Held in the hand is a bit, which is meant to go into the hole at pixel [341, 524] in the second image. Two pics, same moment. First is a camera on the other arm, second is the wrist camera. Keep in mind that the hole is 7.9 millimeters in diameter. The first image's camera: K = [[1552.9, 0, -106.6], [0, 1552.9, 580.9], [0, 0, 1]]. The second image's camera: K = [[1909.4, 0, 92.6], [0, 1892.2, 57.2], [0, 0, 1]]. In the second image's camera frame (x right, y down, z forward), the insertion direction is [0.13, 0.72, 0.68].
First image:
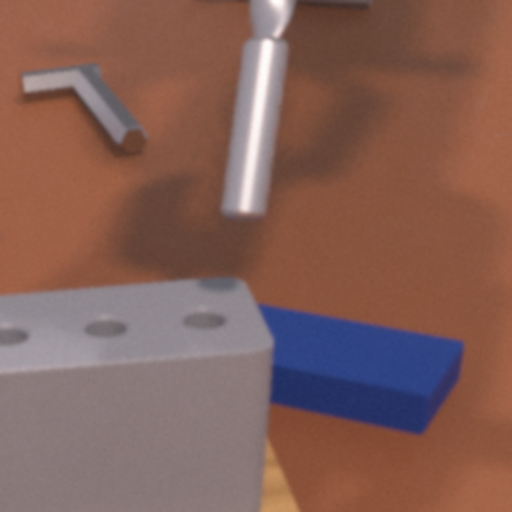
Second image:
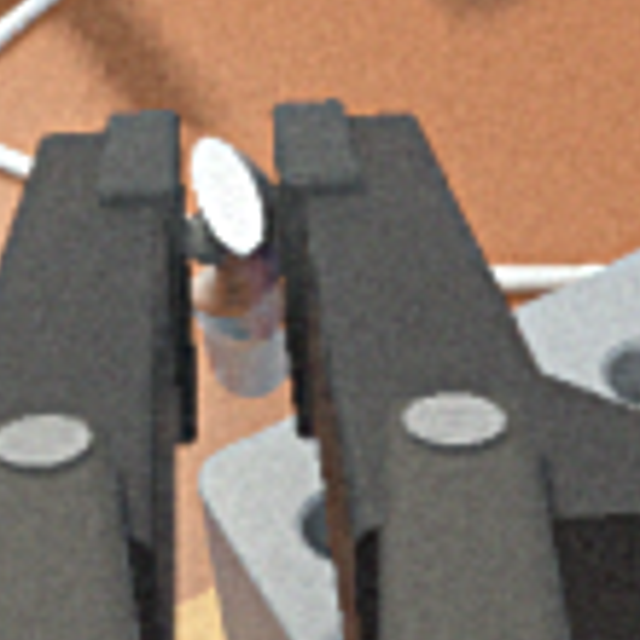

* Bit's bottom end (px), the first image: (242, 217)
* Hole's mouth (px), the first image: (204, 317)
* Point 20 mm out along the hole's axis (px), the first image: (208, 216)
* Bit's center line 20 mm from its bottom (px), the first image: (258, 99)
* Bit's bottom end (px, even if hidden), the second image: (250, 359)
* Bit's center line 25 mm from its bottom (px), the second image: (243, 312)
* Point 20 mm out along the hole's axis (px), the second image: (331, 406)
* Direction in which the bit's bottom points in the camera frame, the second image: [0.10, 0.31, 0.95]
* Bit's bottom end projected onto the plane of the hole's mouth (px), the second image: (267, 491)
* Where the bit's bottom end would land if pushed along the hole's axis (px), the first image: (235, 333)
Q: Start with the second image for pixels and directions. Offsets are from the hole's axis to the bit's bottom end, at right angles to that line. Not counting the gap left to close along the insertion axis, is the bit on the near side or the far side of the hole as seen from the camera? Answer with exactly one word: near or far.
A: far
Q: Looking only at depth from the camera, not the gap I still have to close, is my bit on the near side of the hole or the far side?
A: It's on the far side.
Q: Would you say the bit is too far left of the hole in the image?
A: Yes
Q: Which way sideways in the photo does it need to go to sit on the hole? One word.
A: right
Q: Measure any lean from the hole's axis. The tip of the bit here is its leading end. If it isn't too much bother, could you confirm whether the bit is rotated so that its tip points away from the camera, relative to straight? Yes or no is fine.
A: Yes
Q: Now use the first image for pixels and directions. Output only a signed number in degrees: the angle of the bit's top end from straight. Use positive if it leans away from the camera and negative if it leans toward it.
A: 28
